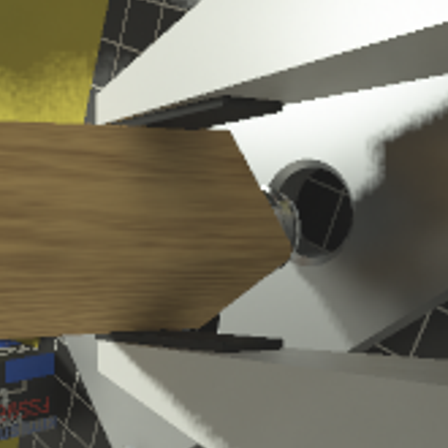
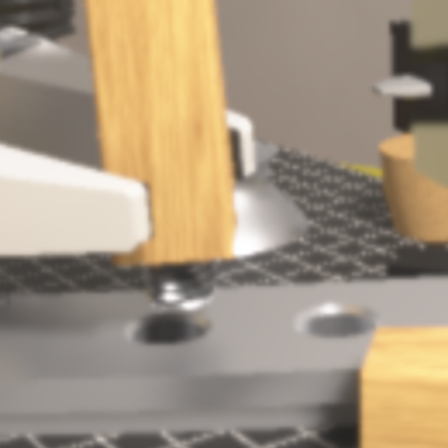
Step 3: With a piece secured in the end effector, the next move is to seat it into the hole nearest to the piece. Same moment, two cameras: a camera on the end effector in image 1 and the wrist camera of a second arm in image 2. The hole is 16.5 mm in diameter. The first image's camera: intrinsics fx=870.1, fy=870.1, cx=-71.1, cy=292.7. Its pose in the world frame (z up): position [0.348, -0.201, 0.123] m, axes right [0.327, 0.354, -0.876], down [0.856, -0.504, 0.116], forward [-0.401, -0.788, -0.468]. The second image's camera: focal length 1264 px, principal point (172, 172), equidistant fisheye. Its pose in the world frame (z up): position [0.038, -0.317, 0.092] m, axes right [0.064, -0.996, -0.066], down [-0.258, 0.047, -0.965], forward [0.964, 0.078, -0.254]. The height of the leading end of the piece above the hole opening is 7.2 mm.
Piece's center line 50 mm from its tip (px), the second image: (159, 73)

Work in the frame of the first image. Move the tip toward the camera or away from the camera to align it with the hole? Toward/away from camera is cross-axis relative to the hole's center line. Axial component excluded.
Toward

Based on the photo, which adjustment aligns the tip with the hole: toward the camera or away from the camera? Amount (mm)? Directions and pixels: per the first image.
Toward, 3.0 mm
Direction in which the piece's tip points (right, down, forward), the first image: [0.89, -0.04, 0.46]

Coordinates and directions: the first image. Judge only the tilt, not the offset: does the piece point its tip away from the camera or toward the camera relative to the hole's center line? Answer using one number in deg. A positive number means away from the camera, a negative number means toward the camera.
-1

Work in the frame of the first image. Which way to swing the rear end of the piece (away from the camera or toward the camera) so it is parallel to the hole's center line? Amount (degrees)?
Toward, 1 deg
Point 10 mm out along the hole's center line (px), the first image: (267, 217)
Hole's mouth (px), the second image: (167, 328)
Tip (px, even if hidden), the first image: (265, 230)
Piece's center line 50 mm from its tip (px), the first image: (33, 233)
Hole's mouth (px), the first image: (306, 213)
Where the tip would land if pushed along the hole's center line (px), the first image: (293, 227)

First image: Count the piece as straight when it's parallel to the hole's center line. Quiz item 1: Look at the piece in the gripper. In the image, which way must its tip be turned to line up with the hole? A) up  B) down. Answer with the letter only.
A

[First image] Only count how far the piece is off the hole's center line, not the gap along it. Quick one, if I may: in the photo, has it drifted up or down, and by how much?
Down, 2.4 mm

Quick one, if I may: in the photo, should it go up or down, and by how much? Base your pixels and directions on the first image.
Up, 2.4 mm
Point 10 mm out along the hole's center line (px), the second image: (164, 285)
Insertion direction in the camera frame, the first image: [0.88, -0.12, 0.47]
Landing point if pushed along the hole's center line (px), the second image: (185, 326)
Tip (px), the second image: (183, 295)
